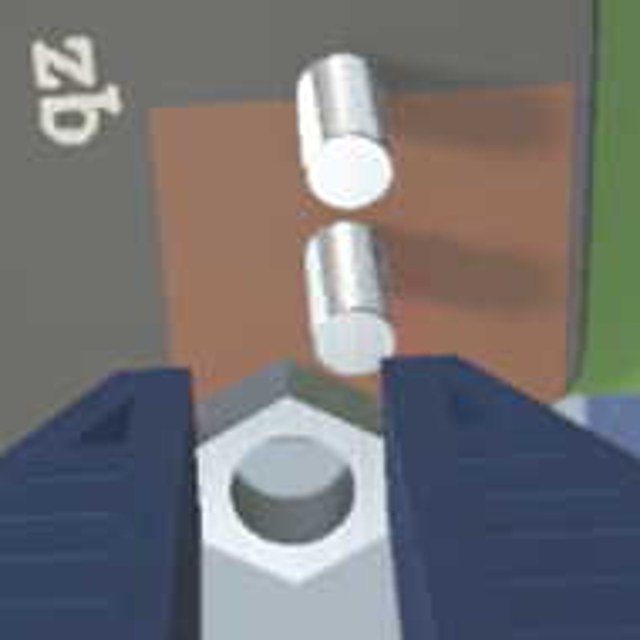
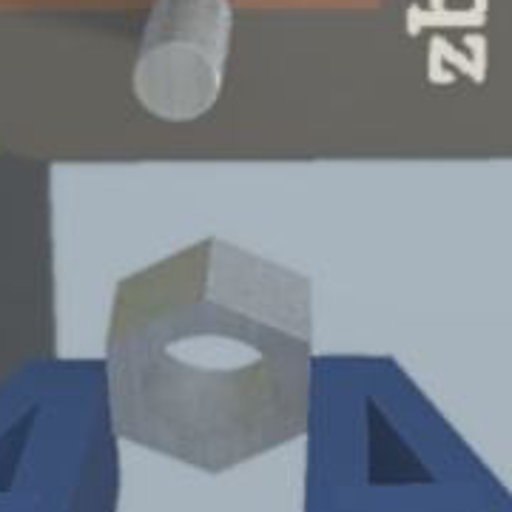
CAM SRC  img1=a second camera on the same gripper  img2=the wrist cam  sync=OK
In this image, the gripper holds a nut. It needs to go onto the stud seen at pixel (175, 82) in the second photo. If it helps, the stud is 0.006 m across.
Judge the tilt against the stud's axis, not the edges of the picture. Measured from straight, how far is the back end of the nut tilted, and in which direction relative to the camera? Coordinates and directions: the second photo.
9°, away from the camera

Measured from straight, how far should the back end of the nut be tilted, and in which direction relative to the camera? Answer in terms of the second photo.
9°, toward the camera

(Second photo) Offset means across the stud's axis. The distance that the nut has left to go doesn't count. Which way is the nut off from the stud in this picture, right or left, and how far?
Right, 5.0 mm

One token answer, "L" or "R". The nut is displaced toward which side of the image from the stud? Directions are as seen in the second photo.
R
